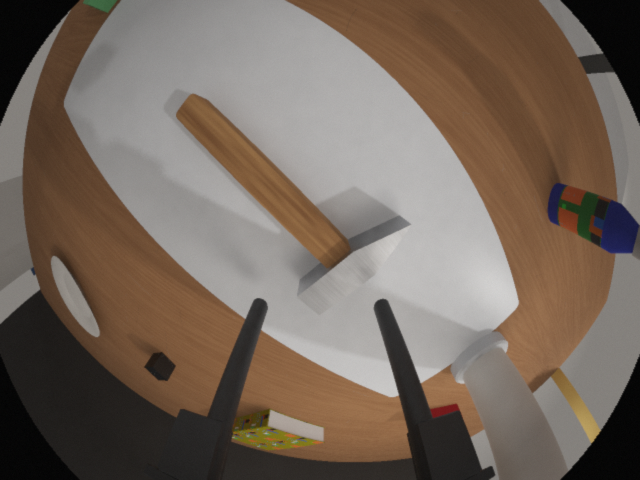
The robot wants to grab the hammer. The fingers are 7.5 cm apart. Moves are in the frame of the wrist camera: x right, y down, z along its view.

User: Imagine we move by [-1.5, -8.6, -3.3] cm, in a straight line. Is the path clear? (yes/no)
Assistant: no

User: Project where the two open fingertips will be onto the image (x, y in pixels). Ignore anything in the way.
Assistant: [230, 170] and [362, 167]
